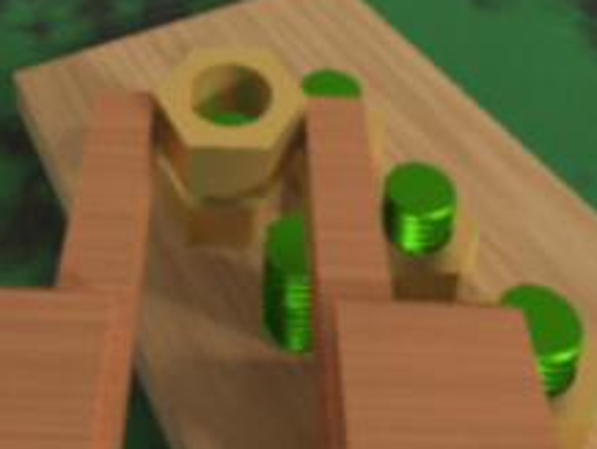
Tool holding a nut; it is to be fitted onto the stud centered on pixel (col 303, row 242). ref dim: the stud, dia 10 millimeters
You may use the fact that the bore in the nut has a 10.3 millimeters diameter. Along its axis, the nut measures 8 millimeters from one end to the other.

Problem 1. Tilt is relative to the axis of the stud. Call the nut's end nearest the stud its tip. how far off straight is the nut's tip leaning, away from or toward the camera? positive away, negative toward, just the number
+2.7°

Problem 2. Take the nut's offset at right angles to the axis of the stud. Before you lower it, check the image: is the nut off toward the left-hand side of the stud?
Yes

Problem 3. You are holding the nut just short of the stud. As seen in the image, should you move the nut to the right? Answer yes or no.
Yes

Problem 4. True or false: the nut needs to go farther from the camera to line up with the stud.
False

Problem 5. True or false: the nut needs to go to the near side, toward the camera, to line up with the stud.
True
